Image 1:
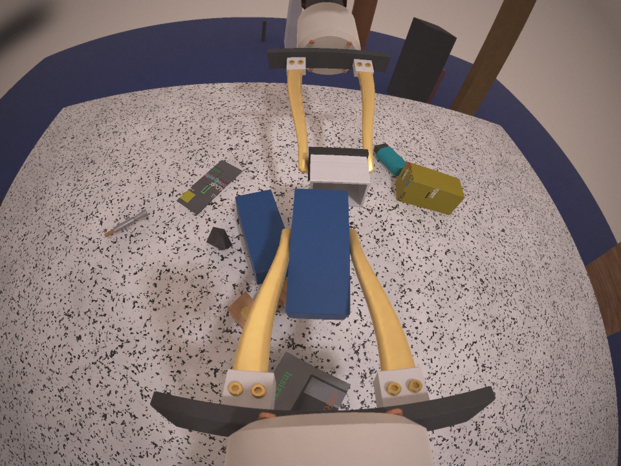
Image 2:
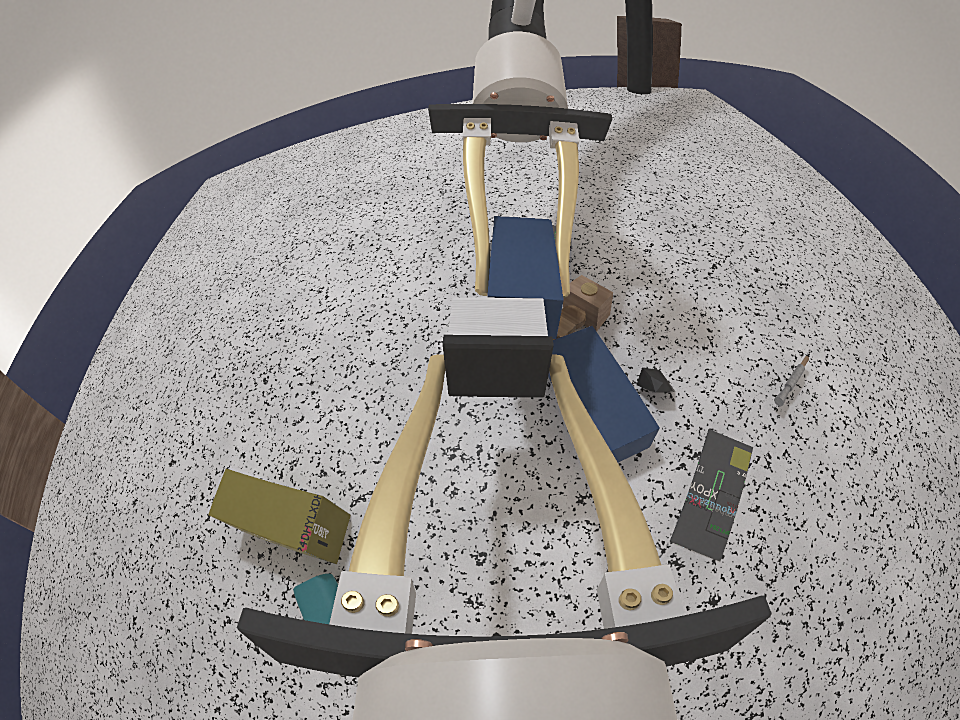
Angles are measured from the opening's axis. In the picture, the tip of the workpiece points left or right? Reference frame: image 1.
right

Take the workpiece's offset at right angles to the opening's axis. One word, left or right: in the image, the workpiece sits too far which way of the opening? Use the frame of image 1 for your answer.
left
